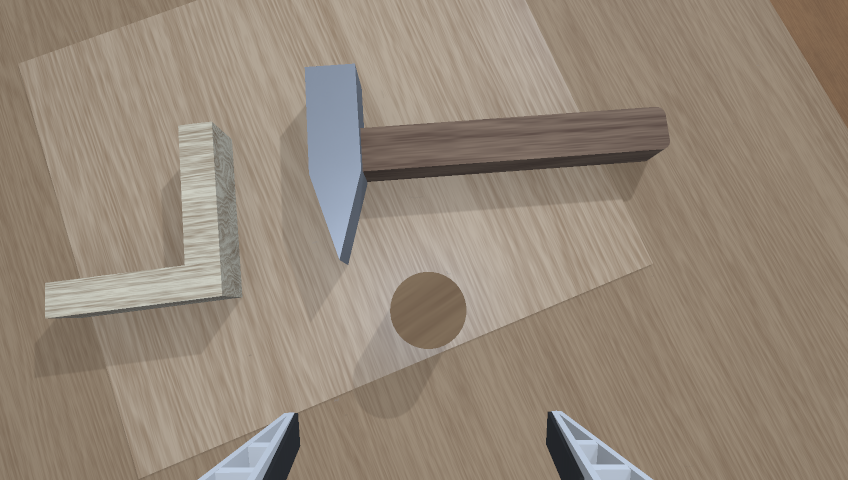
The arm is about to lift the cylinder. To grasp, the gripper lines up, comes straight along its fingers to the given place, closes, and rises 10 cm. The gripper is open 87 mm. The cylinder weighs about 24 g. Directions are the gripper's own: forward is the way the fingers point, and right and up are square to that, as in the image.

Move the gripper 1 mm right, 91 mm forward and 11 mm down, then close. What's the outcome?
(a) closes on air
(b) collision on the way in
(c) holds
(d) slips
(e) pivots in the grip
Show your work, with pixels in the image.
Open fingertips: (346, 348) and (503, 347)
Their height above the table: 10 mm
Way in: clear.
The fingers overlap it by 14 mm from their tips.
They meet a corner or a slope.
That's too steep for friction to hold.
Answer: d

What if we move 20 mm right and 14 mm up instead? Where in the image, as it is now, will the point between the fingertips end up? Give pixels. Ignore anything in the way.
(480, 391)

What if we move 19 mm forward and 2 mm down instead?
(423, 404)

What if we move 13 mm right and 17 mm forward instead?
(457, 400)

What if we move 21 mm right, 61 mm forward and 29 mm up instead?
(467, 295)
